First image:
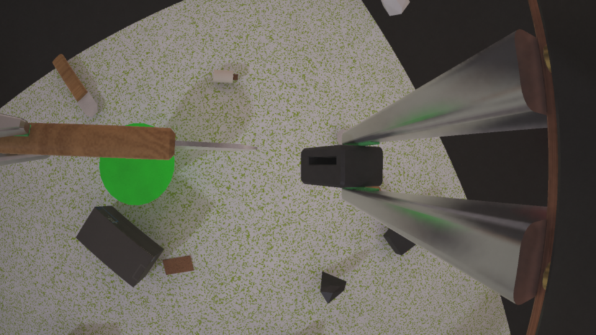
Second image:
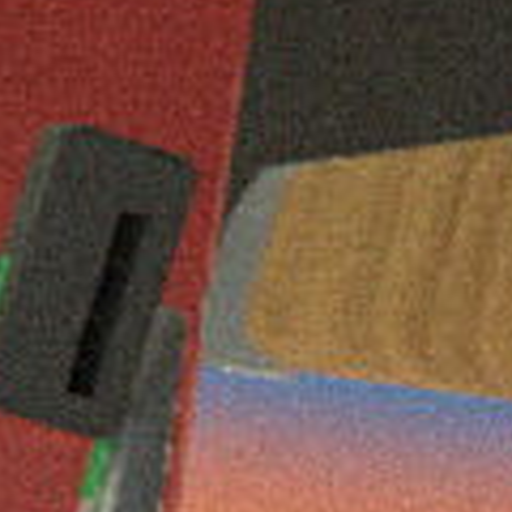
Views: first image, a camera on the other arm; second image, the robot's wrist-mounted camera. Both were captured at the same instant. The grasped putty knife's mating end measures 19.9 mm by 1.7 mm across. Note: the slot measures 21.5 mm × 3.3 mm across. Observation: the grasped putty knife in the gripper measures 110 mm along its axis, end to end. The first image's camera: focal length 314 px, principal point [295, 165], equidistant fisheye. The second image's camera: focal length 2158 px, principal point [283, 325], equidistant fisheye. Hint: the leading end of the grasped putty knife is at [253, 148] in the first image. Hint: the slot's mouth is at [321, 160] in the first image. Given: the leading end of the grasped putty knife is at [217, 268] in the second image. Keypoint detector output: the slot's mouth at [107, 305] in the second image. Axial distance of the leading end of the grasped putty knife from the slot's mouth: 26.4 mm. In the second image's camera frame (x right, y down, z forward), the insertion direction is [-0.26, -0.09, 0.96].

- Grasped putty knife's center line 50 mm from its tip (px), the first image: [125, 142]
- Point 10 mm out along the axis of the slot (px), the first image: [299, 160]
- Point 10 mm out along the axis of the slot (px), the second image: [123, 312]
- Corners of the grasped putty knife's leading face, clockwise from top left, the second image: [227, 220], [235, 222], [207, 317], [199, 315]
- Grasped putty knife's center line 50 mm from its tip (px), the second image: [395, 268]
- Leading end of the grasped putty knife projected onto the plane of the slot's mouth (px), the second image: [164, 253]
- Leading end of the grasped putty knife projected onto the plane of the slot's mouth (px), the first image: [311, 150]
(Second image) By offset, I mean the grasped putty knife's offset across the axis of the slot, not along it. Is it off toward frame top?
Yes
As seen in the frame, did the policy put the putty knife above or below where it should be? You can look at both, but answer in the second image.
Above
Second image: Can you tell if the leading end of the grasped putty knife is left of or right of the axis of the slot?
Right
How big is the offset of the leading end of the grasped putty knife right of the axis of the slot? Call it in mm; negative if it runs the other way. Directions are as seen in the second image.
+6.6
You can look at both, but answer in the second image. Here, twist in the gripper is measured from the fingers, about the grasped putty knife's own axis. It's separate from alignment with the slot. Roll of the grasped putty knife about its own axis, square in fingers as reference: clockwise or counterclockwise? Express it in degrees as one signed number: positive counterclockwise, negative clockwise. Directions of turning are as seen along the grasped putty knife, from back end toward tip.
-17.4
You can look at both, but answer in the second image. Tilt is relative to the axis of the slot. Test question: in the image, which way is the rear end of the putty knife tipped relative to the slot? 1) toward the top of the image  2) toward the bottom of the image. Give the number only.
1
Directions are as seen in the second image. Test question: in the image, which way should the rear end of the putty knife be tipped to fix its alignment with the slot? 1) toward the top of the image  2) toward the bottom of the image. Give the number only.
2
